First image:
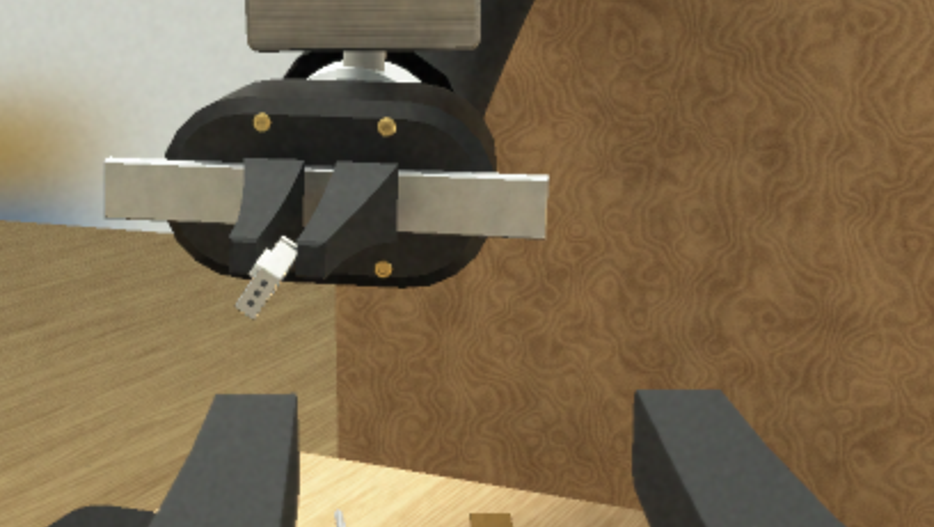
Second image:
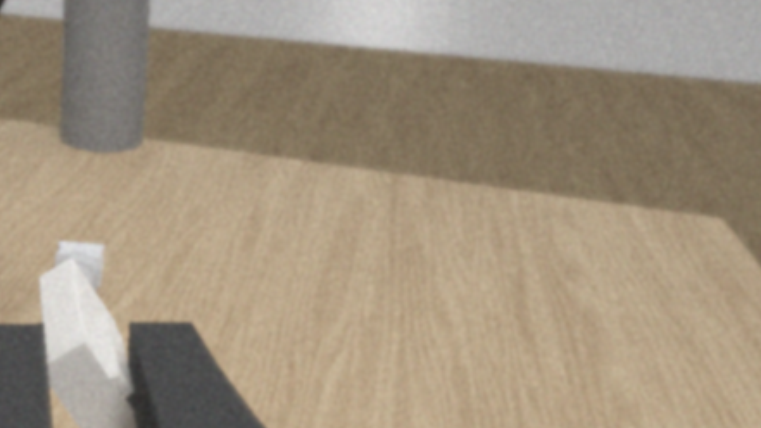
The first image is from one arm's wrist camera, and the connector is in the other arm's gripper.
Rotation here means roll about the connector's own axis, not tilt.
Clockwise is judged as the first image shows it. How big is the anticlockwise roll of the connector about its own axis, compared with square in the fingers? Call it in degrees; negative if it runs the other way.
-32
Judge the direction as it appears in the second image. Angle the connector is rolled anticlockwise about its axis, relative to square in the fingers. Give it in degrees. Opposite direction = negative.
+32
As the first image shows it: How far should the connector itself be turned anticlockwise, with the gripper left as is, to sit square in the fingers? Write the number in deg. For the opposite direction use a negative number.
+32
